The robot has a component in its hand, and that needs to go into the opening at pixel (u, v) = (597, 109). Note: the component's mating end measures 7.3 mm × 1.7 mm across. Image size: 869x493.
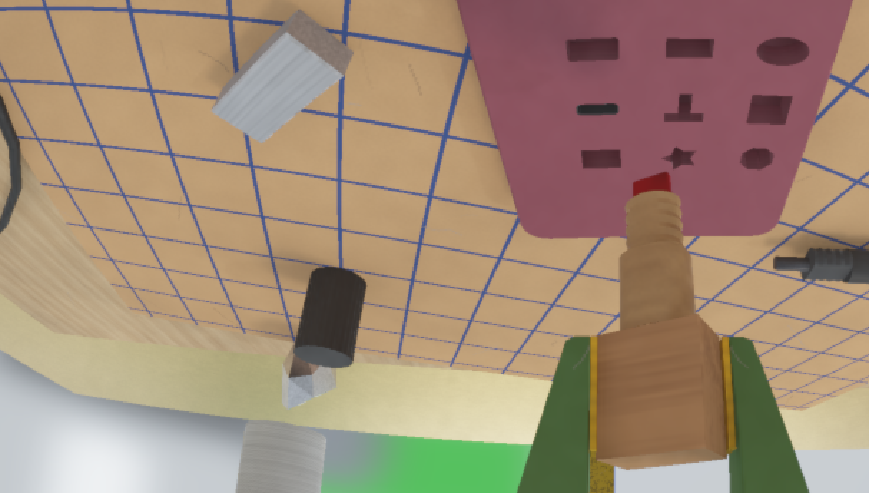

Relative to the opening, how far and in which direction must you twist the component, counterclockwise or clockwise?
Twist it 27° clockwise.
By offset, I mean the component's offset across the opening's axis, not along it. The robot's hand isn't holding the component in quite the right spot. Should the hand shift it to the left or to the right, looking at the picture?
It should shift it to the left.
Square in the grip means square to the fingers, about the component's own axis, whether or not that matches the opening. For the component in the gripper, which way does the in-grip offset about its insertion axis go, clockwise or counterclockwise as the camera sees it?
counterclockwise
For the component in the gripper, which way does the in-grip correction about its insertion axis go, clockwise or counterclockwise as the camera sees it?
clockwise
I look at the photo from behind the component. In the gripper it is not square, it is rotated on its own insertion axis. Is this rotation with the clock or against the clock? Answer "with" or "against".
against
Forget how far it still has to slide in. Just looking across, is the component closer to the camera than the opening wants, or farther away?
closer
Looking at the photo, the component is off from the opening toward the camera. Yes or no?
Yes
